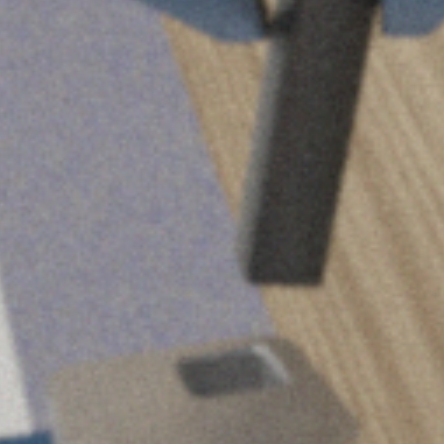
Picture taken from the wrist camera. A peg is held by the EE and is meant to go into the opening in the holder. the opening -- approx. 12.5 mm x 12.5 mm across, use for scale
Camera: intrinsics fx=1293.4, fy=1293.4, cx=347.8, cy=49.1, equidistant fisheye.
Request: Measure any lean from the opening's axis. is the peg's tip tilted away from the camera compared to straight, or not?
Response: yes
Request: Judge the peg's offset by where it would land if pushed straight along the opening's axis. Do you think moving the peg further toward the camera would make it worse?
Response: No
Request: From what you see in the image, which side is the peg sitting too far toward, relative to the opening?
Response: The right
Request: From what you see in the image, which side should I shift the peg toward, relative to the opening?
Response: The left
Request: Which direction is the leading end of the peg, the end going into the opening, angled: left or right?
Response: left
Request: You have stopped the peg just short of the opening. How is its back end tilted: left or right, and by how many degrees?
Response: Right, 12°
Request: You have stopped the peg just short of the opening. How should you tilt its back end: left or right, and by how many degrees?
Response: Left, 12°
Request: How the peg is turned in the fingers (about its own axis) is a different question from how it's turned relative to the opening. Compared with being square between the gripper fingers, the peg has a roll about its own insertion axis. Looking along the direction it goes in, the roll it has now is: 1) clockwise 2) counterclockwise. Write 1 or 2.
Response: 2
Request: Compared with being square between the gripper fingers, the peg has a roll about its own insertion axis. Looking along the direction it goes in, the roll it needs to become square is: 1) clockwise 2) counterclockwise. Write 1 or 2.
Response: 1
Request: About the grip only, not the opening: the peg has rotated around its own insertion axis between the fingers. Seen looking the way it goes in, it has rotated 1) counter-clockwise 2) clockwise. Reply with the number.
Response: 1
